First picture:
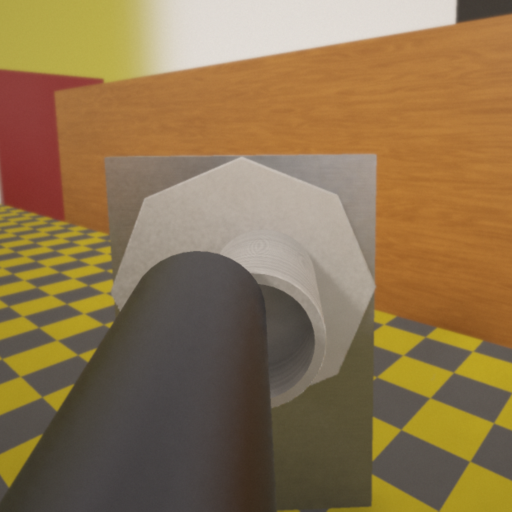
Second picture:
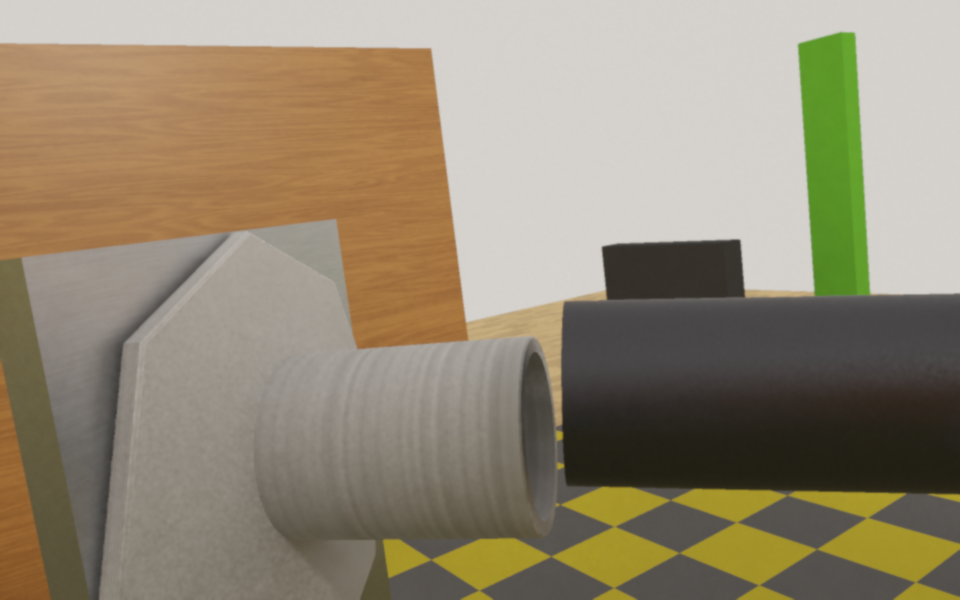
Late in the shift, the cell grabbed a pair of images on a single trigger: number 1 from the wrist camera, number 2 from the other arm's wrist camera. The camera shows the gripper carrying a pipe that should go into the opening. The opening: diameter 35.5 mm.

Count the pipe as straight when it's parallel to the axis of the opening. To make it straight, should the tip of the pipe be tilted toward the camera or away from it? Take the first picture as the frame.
The tip should be tilted 3° away from the camera.

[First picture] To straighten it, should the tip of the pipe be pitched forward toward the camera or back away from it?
The tip should be pitched back away from the camera.

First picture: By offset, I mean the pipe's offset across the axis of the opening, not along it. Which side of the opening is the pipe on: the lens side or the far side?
the lens side

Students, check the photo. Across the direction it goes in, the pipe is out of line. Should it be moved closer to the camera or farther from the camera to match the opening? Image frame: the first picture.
Farther

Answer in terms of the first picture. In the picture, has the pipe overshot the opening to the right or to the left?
It has overshot to the left.

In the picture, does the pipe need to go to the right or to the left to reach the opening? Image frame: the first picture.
It needs to go to the right.

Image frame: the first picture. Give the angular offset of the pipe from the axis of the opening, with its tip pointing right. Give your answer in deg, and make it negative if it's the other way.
-5

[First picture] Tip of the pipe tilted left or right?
Left
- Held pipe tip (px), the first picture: x=198, y=314
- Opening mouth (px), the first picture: x=253, y=343
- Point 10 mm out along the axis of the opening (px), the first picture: x=250, y=361
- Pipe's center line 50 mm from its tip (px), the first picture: x=158, y=470
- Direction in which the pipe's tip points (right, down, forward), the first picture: [-0.12, -0.21, 0.97]
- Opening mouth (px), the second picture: x=541, y=434
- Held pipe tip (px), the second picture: x=566, y=392
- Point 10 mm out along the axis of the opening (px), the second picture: x=588, y=432
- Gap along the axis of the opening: 8 mm
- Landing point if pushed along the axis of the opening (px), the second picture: x=523, y=394
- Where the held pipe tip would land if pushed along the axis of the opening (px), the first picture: x=204, y=302

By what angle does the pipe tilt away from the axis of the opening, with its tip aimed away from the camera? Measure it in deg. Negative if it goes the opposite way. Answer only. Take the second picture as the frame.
-5

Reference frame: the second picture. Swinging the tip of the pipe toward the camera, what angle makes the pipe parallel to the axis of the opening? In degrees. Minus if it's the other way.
-5
